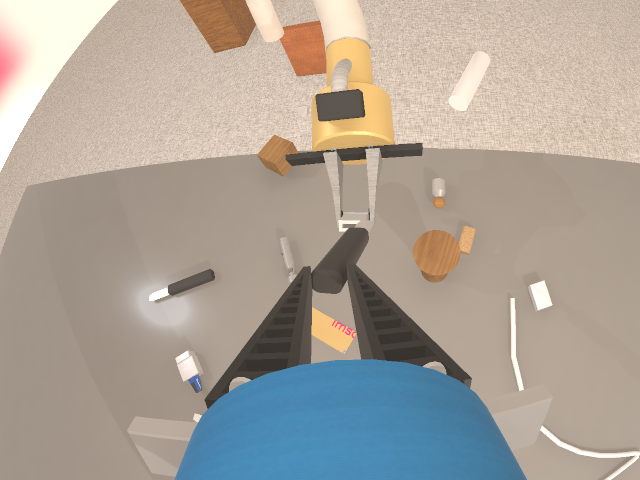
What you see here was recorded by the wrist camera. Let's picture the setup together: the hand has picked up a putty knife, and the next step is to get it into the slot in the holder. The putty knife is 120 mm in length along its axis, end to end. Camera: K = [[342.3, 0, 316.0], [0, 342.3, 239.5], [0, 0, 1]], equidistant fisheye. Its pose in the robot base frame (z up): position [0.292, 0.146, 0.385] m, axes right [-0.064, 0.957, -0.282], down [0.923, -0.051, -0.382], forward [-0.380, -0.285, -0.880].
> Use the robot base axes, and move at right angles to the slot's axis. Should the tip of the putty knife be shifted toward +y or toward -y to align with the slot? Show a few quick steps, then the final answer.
Move to the right ≈ -14.4 mm, along [0.10, 0.99, -0.08]
Move toward the bottom of the picture ≈ 7.0 mm, along [0.78, -0.13, -0.61]
y: -14.4 × 0.99 + 7.0 × -0.13 = -15.2 mm
=> -y

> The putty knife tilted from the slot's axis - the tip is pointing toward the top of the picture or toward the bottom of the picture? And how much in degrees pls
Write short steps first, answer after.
Tip at (367, 220)
50 mm back along its center line: (355, 239)
If it were straight, that would be at (358, 237)
The difference has a component of 2.3 px toward the bottom of the picture
At about 1.46 px/mm, that's 2.3 / 1.46 = 1.6 mm
Its back end leans asin(1.6 / 50) = 2° that way, so its tip points toward the top of the picture
=> Up, 2°

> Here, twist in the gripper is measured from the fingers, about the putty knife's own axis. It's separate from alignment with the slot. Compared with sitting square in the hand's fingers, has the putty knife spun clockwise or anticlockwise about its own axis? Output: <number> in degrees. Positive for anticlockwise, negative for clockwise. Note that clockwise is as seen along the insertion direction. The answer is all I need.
-2

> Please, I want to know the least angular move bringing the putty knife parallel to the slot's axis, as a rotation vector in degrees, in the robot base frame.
[-2, -1, 2]

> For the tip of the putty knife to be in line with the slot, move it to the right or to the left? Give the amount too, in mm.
Left, 14.4 mm

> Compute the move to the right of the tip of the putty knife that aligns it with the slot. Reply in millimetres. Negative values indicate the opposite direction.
-14.4

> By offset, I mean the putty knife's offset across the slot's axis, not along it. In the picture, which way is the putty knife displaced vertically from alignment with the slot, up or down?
Up

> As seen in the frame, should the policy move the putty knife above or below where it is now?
Below

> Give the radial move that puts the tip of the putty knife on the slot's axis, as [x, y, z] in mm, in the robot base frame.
[4.0, -15.2, -3.2]

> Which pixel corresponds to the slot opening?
(351, 226)

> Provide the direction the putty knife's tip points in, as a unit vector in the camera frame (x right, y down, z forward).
[0.31, -0.30, 0.90]

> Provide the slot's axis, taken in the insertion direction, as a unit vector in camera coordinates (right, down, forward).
[0.26, -0.27, 0.93]

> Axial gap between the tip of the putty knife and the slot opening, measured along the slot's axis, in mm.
Hard to tell from this far: probably 0 to 25 mm. A closer look would help.

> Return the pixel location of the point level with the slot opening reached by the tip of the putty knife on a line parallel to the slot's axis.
(368, 219)

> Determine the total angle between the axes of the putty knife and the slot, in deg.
3°
